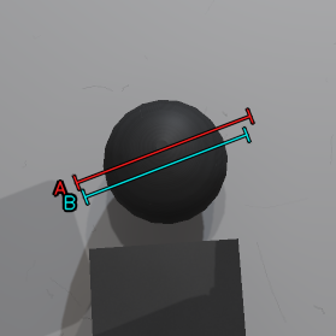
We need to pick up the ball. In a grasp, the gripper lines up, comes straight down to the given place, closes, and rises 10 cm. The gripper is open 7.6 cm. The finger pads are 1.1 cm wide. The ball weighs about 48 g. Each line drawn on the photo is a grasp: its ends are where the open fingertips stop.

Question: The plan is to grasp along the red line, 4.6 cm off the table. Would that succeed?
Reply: No
